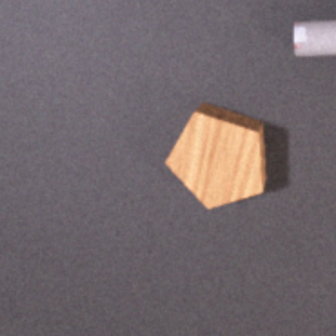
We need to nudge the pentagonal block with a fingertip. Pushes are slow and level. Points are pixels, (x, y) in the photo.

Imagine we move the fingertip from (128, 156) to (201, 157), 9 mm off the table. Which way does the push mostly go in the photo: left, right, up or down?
right

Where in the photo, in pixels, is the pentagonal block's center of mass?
(221, 157)

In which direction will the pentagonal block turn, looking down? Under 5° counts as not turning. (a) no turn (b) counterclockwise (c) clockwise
a
